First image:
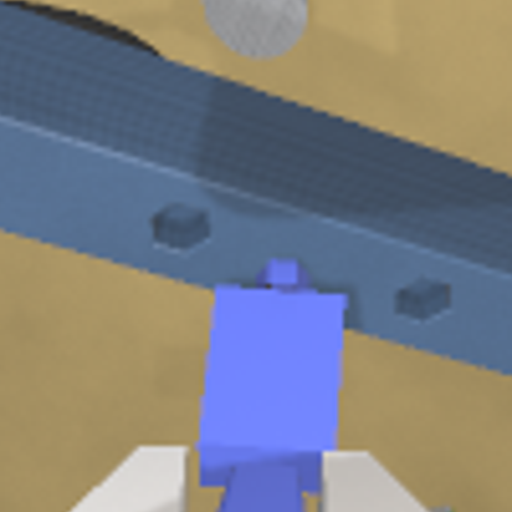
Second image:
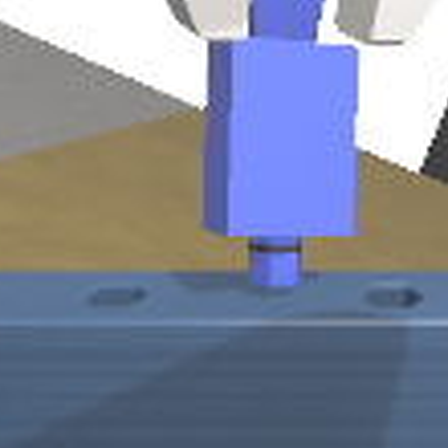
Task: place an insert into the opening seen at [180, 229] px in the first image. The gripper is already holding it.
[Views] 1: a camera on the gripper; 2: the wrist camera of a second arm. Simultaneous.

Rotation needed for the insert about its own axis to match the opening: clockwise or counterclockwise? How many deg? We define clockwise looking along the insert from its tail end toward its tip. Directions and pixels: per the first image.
Hard to tell from this view: probably between 48° clockwise and 20° clockwise. A closer look or another angle would help.
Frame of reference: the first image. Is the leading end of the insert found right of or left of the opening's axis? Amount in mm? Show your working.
Tip at (283,274), opening at (180,229)
Gap along the axis ≈ 0.8 mm
Pushed straight in, it lands at (283,269)
Its miss has a component of 99.1 px right
Scale that way ≈ 9.02 px/mm
Offset = 99.1 / 9.02 = 11.0 mm
So: Right, 11.0 mm
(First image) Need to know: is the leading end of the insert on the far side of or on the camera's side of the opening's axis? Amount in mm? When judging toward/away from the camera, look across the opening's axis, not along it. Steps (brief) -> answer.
The first image: tip at (283,274), opening at (180,229)
The second image: tip at (274,283), opening at (391,294)
Let g be the gap along the axis, d the offset away from the first image's camera, and s the offset to the right in the first image
s ≈ 11.0 mm
In the first image it looks 5.3 mm out along the axis: 0.64 g + 0.77 d - 0.04 s = 5.3
In the second image it looks 0.9 mm out along the axis: 0.92 g + 0.33 d - 0.19 s = 0.9
Solving: g = 0.8 mm, d = 6.8 mm
So: Far side, 6.8 mm
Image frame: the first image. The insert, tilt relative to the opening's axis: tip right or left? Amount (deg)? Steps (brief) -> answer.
Tip at (283,274)
30 mm back along its center line: (262,505)
If it were straight, that would be at (303,473)
The difference has a component of 42.0 px left
At about 9.87 px/mm, that's 42.0 / 9.87 = 4.3 mm
Its tail end leans asin(4.3 / 30) = 8° that way, so its tip points right
So: Right, 8°
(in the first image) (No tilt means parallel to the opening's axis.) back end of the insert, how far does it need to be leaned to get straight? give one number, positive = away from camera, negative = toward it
-11°
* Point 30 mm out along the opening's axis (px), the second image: (399,10)
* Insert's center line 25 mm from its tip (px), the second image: (282,50)
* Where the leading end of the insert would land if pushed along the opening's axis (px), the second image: (274,290)
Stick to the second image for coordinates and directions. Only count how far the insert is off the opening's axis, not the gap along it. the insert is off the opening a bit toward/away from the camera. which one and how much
away, 1.2 mm
